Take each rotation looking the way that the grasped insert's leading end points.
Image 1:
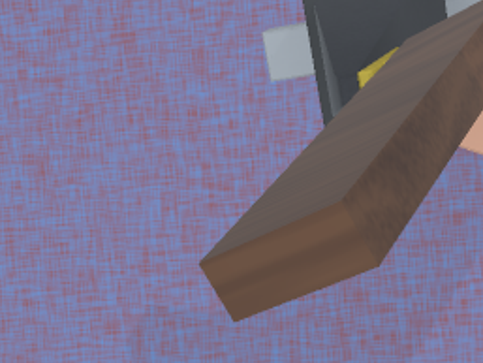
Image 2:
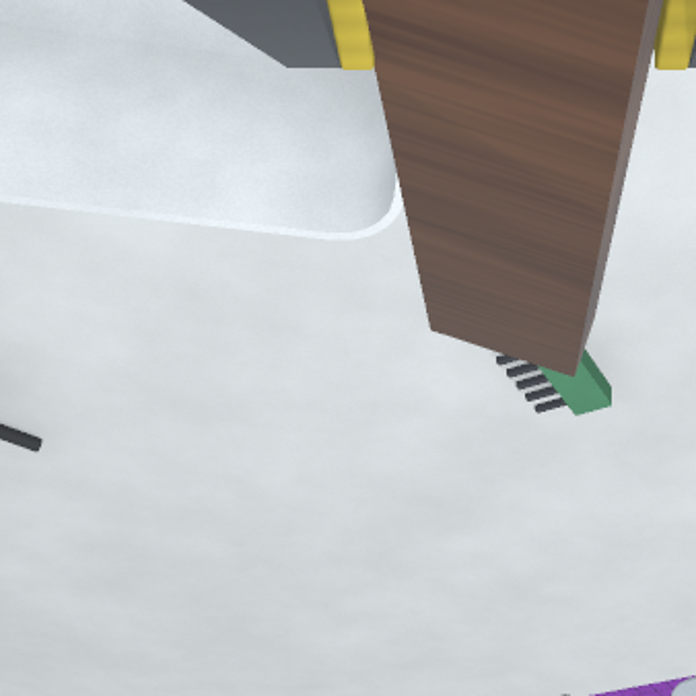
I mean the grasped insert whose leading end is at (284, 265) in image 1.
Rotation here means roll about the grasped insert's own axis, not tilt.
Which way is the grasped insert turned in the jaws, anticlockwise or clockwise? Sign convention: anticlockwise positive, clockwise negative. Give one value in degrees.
-19
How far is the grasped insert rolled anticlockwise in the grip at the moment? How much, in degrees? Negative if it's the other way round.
-19
